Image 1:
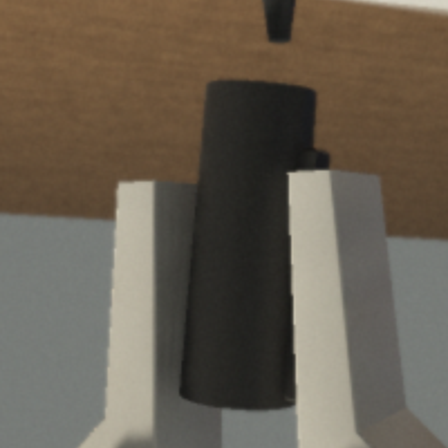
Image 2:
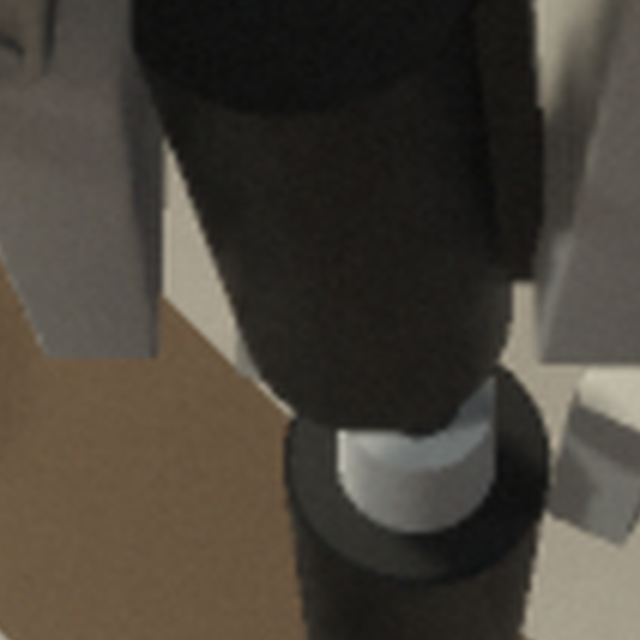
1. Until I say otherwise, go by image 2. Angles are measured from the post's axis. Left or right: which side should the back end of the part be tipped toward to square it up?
Right

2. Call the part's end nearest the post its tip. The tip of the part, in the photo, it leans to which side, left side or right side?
right

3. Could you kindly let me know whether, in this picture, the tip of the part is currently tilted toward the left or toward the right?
The tip is tilted toward the right.

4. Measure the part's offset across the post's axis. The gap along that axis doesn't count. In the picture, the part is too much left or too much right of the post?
Too much left

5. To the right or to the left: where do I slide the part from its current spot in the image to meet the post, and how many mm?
To the right, 2.5 mm

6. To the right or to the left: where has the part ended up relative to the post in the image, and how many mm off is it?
To the left, 2.5 mm
